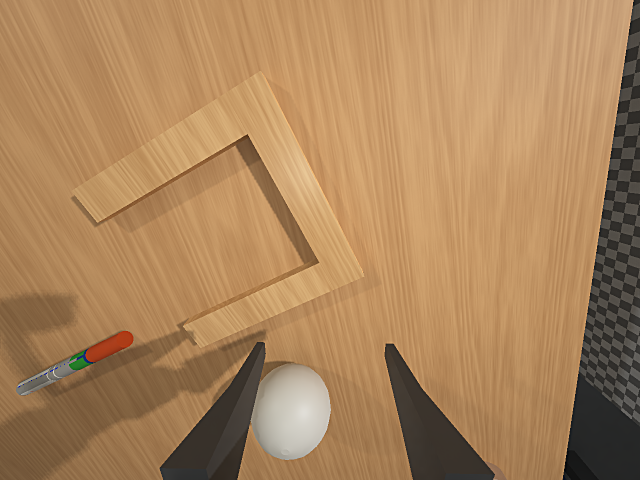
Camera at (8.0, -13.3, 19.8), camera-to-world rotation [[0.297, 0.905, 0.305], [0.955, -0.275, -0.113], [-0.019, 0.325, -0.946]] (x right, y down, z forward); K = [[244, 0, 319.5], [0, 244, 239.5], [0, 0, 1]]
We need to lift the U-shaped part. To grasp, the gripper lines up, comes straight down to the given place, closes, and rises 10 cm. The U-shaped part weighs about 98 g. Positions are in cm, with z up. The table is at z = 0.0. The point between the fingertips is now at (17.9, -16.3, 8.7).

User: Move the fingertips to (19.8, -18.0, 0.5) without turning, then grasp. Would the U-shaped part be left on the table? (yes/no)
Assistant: yes

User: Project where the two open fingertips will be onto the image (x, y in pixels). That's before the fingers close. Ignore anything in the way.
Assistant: (276, 302) and (350, 302)

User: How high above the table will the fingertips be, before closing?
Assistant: 0.5 cm

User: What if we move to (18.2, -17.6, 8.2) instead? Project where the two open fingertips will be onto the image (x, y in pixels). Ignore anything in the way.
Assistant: (249, 349) and (363, 350)

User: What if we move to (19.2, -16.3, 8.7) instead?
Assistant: (272, 364) and (389, 365)

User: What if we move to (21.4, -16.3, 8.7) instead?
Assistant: (286, 392) and (397, 393)

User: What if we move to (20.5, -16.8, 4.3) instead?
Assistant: (285, 332) and (373, 333)

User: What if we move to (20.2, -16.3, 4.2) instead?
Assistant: (289, 327) and (377, 328)

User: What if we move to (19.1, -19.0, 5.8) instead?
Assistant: (246, 338) and (342, 339)

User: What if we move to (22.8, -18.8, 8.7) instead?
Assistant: (257, 415) and (363, 417)
